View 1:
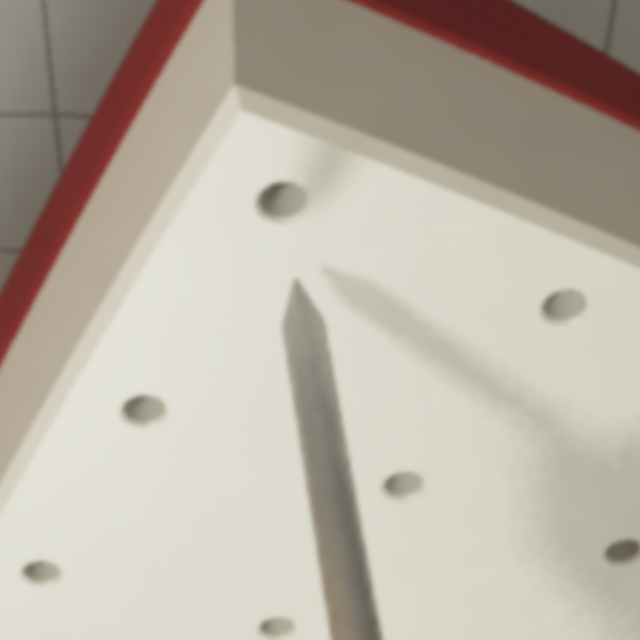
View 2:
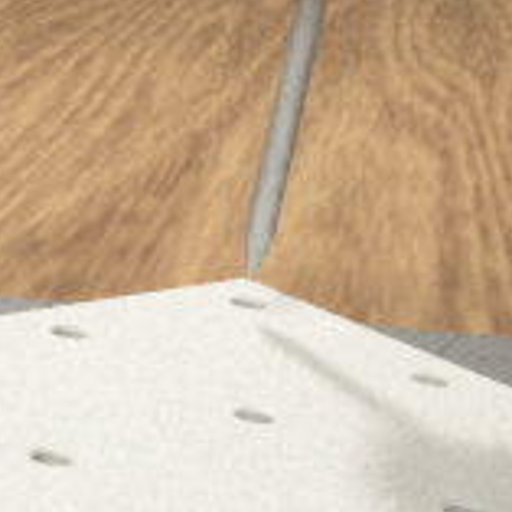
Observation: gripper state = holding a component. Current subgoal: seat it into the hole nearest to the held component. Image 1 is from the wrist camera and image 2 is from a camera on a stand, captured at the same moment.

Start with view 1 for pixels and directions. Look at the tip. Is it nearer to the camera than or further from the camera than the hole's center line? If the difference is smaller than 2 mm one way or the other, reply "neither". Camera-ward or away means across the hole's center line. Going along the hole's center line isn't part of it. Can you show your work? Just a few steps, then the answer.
View 1: tip at (295, 279), hole at (283, 202)
View 2: tip at (249, 280), hole at (248, 303)
Let g be the gap along the axis, d the offset away from view 1's camera, and s the offset to the right in view 1
s ≈ 0.6 mm
In view 1 it looks 5.7 mm out along the axis: 0.66 g + 0.75 d = 5.7
In view 2 it looks 2.2 mm out along the axis: 0.96 g - 0.28 d - 0.06 s = 2.2
Solving: g = 3.6 mm, d = 4.4 mm
=> further
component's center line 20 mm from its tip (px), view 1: (331, 491)
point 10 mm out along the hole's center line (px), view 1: (289, 298)
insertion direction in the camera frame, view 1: [-0.11, -0.84, 0.53]
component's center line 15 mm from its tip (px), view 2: (280, 141)
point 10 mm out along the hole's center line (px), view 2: (262, 210)
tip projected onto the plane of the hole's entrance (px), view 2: (243, 314)
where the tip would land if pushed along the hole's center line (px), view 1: (293, 246)
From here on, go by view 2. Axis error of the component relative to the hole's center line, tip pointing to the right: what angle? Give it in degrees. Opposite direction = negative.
-4
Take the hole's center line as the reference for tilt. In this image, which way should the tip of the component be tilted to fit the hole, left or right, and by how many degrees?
Right, 4 degrees
